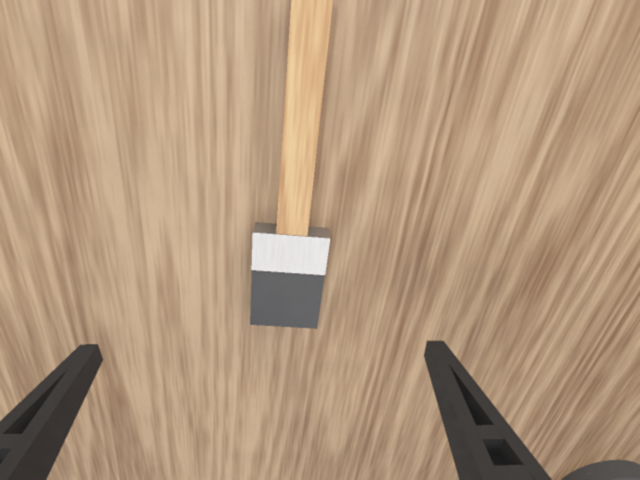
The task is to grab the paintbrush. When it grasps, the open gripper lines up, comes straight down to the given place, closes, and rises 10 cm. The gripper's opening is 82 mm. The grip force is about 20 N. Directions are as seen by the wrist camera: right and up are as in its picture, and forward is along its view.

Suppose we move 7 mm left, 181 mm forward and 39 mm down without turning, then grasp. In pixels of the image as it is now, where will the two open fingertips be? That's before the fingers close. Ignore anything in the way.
(228, 338) and (348, 337)

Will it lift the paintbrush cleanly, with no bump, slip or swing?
No
